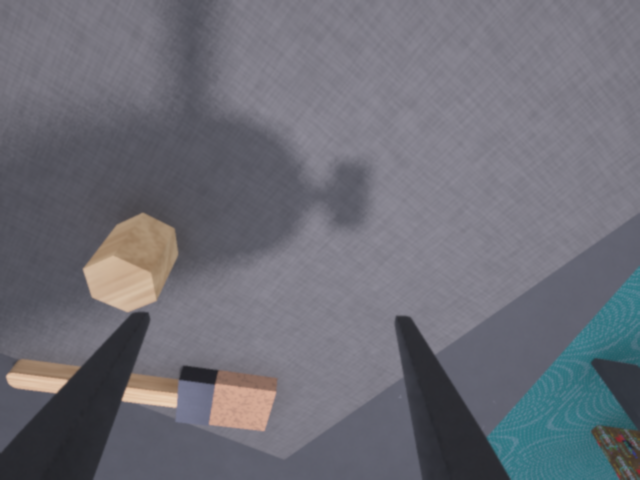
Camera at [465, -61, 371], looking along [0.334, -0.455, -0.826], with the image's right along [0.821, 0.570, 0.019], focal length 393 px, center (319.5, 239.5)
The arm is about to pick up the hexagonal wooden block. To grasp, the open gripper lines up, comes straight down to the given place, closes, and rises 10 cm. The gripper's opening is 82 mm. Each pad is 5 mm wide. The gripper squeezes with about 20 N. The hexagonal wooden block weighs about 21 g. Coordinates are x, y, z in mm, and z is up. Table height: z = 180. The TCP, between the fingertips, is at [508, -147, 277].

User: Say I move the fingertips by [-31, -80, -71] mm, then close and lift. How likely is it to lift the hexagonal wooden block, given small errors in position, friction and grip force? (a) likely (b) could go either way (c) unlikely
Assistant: b

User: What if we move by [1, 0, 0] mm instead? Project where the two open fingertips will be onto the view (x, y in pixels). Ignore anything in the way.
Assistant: [151, 316] and [396, 320]

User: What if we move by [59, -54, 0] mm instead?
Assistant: [231, 441] and [414, 441]
